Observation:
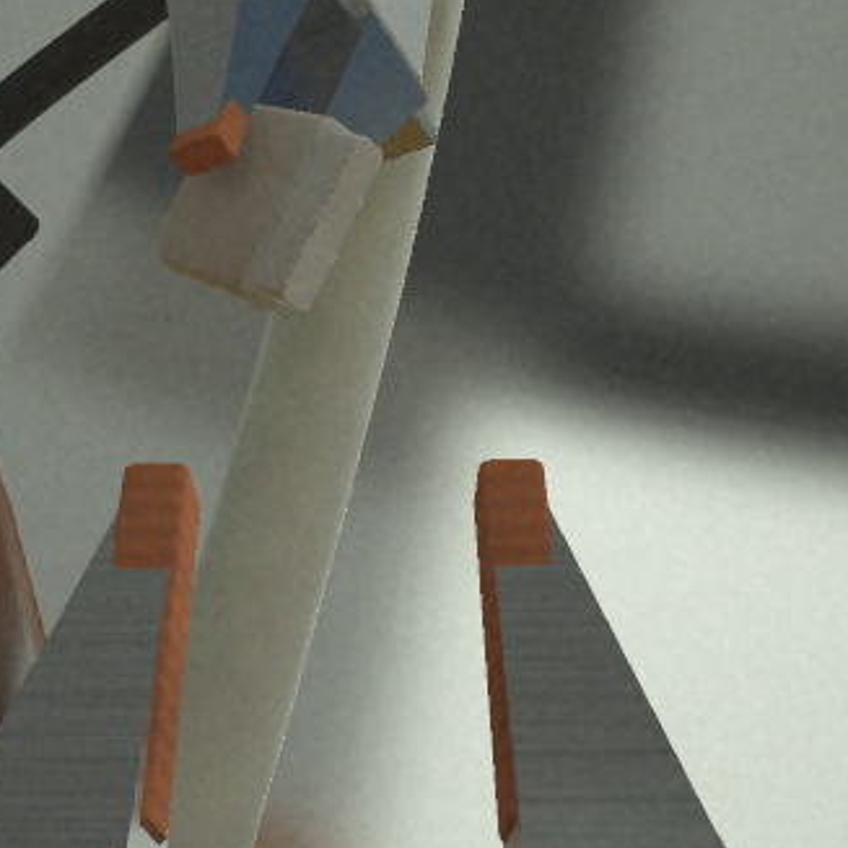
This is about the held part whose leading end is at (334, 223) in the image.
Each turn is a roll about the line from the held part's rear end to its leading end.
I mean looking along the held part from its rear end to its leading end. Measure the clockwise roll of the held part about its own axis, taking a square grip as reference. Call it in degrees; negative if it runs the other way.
16
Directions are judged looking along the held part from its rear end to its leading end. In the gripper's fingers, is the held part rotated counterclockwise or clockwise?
clockwise
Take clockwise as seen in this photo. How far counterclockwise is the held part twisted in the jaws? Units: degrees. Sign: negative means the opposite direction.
16
